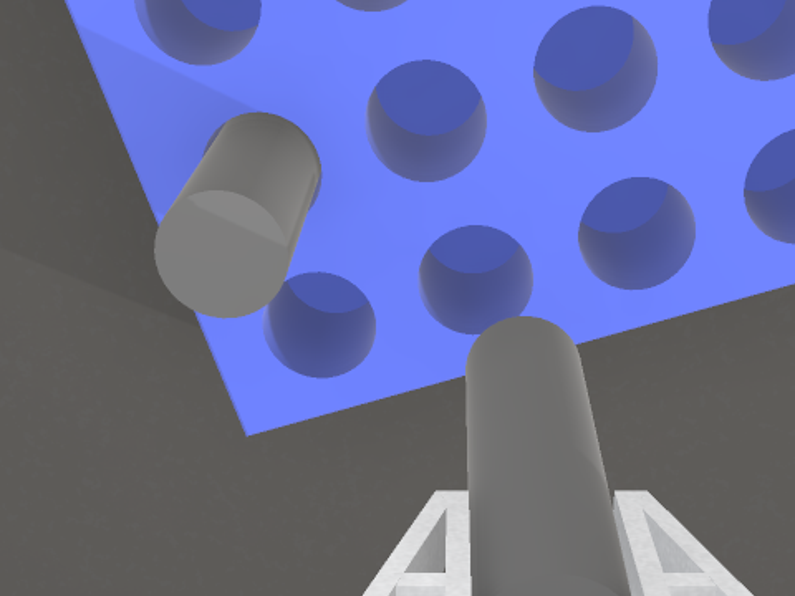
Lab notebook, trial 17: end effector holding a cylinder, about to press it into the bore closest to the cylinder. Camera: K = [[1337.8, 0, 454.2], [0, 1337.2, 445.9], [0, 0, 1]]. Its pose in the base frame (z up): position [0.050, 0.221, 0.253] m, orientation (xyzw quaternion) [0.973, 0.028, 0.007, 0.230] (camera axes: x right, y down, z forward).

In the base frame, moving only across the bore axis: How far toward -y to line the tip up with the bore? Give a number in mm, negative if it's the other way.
-6.0
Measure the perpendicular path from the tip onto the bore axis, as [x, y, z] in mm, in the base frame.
[-7.5, 6.0, 0.0]
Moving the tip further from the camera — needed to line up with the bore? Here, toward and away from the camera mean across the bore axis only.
no
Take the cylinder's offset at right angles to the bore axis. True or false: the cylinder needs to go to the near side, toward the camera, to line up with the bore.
True
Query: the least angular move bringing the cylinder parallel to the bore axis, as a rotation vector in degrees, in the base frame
[0, 0, 0]
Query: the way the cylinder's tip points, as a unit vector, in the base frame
[0.00, 0.00, -1.00]
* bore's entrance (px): [475, 281]
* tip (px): [523, 370]
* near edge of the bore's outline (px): [470, 225]
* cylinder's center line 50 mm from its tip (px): [541, 530]
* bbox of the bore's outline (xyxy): [418, 225, 532, 334]
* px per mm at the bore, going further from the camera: 5.6
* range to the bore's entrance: 22.9 cm
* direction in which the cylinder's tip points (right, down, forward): [0.00, -0.45, 0.89]
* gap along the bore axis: 23.2 mm
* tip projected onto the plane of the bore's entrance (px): [517, 316]
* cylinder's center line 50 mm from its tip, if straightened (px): [542, 531]
